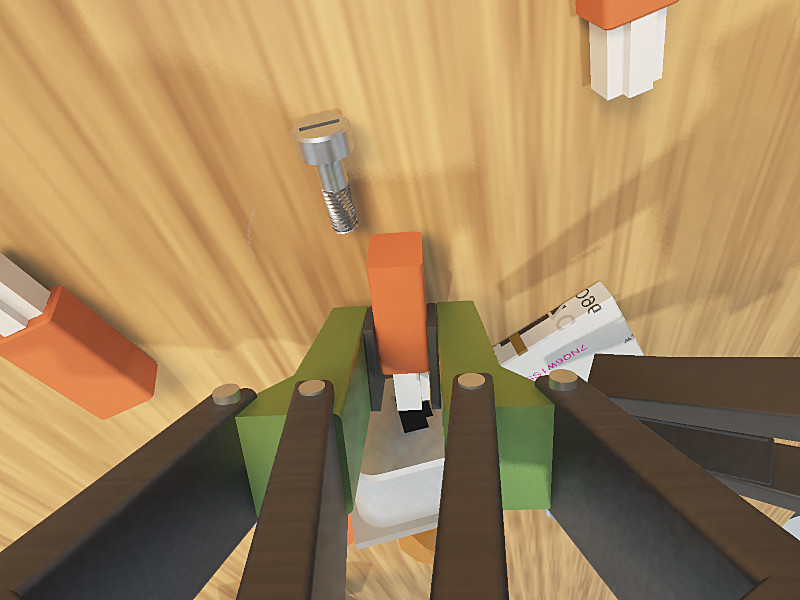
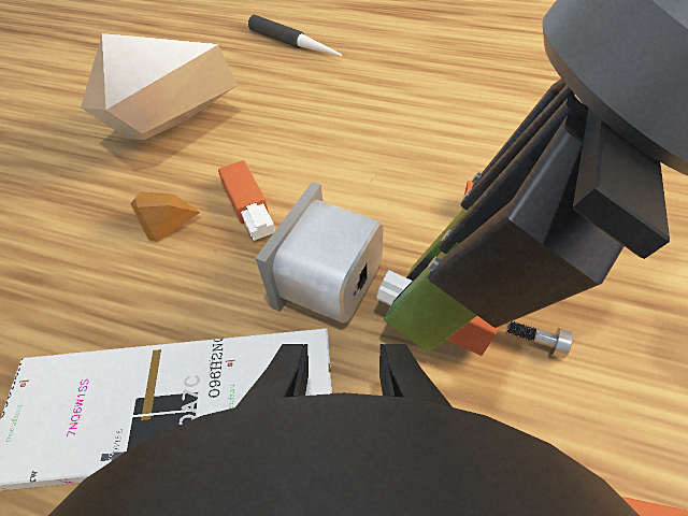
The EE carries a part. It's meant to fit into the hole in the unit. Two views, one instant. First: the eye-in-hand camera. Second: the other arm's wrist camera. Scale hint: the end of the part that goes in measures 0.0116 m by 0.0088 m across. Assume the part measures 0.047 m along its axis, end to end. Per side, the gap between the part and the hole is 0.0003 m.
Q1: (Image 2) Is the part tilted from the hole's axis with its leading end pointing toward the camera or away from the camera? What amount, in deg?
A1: toward, 6.4°
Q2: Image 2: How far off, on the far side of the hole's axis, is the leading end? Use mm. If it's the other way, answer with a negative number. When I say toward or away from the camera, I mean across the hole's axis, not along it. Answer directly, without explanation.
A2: 0.1
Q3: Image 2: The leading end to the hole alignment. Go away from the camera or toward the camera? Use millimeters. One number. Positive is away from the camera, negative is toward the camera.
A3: -0.1
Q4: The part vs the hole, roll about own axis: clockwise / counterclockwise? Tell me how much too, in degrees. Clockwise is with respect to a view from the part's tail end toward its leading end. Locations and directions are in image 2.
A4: clockwise, 14.4°
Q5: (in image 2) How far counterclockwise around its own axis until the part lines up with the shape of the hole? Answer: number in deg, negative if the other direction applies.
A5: 14.4
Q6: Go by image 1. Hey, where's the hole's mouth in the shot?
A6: [411, 412]
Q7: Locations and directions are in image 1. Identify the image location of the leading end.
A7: [410, 394]
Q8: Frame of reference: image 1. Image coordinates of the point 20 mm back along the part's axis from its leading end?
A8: [404, 340]
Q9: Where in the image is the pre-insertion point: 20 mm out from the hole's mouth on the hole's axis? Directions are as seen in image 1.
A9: [408, 369]
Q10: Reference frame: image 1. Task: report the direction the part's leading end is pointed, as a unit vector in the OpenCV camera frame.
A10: [0.08, 0.80, 0.59]
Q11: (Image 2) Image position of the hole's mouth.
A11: [363, 277]
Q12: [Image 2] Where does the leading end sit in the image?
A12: [382, 284]
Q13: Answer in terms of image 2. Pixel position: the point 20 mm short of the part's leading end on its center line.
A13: [427, 305]
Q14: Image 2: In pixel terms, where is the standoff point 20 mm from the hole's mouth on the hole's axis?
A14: [408, 294]
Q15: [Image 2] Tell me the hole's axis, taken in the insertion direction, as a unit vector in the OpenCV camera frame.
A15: [-0.89, -0.33, 0.30]
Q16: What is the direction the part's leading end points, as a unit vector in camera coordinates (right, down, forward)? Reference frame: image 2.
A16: [-0.89, -0.41, 0.19]
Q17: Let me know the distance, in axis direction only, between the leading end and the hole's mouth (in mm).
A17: 8.6 mm
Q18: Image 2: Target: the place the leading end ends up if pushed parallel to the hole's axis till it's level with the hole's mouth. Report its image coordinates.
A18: [363, 277]
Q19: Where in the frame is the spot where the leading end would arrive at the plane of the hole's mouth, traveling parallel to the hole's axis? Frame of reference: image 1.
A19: [411, 412]
